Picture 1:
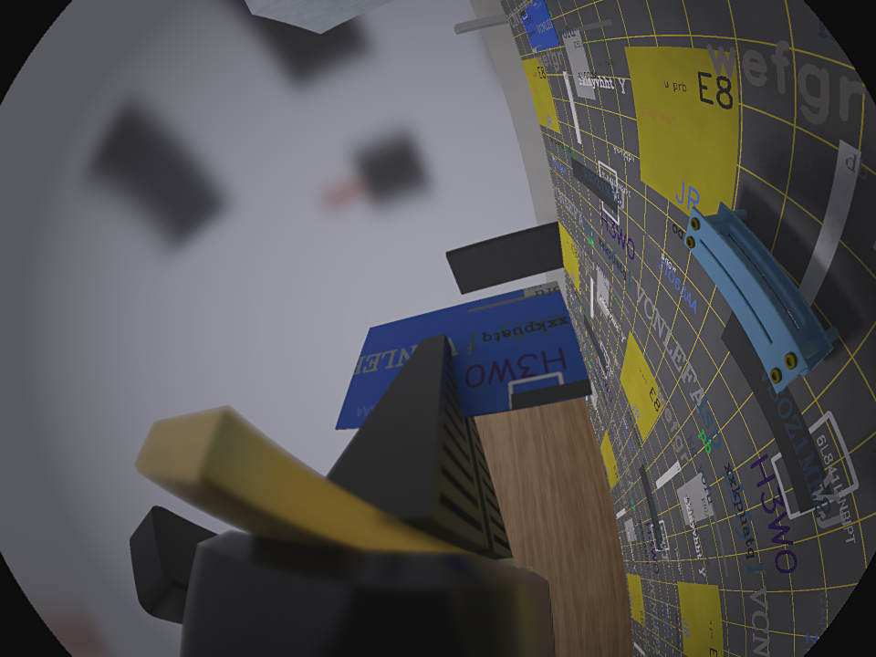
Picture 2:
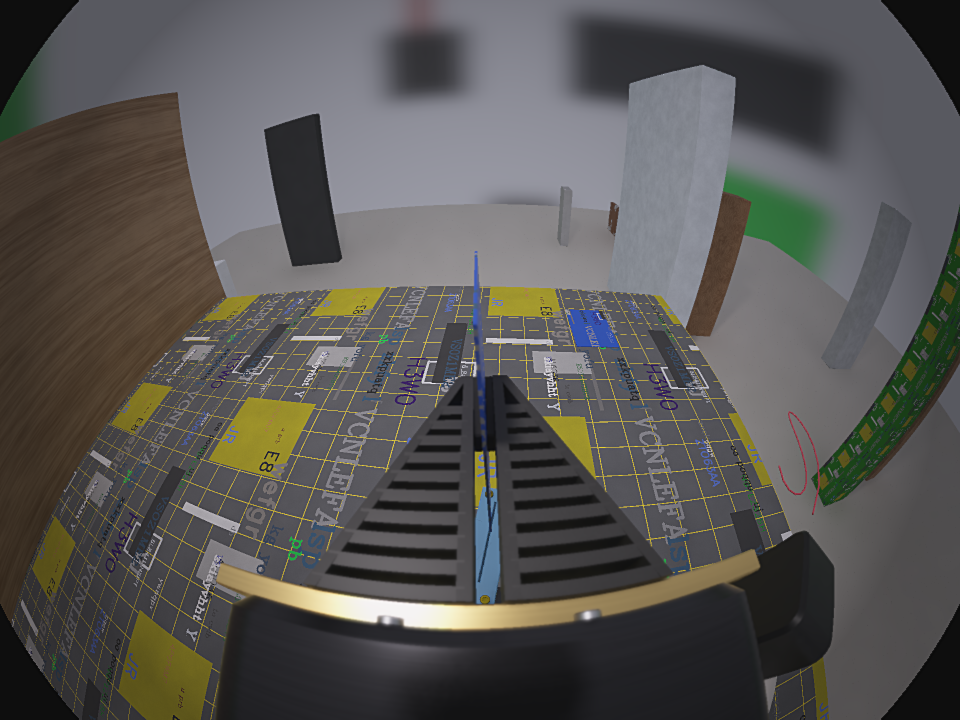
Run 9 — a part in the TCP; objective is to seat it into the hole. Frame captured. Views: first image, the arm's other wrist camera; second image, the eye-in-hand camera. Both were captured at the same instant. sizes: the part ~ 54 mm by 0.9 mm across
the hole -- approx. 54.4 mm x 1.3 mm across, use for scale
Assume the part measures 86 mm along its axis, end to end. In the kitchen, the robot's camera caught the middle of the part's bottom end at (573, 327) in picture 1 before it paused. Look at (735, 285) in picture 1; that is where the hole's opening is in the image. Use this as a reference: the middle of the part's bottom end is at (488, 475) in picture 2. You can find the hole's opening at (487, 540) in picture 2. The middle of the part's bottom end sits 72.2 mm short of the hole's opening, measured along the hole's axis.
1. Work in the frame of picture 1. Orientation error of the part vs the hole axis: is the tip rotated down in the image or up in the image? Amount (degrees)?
Down, 2 degrees

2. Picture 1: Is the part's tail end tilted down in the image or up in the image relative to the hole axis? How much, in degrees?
Up, 2 degrees

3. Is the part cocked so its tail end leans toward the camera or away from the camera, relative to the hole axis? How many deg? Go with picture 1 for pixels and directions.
Away, 5 degrees

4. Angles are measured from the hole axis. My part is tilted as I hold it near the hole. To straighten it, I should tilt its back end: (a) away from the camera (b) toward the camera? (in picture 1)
b

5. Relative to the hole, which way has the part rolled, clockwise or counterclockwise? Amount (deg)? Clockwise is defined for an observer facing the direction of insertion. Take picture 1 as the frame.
Counterclockwise, 12 degrees

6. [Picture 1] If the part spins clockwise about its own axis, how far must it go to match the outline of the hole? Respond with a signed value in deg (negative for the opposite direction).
12
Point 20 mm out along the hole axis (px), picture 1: (700, 296)
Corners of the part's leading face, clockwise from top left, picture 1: (557, 282), (591, 389), (591, 390), (558, 284)
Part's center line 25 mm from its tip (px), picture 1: (501, 343)
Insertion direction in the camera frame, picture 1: [0.94, -0.25, -0.23]
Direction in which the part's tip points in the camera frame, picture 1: [0.92, -0.22, -0.32]
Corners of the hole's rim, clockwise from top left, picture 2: (494, 502), (496, 503), (480, 580), (478, 580)
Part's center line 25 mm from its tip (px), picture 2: (486, 436)
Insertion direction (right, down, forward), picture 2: [0.02, 0.78, 0.63]
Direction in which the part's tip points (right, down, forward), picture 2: [0.06, 0.83, 0.56]
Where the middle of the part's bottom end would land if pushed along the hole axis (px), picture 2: (488, 536)
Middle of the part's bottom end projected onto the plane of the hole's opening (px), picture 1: (732, 280)

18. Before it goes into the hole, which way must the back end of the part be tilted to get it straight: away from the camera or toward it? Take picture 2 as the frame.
The back end must be tilted 5° toward the camera.

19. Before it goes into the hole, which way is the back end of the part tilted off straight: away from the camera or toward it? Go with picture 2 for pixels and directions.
The back end is tilted 5° away from the camera.
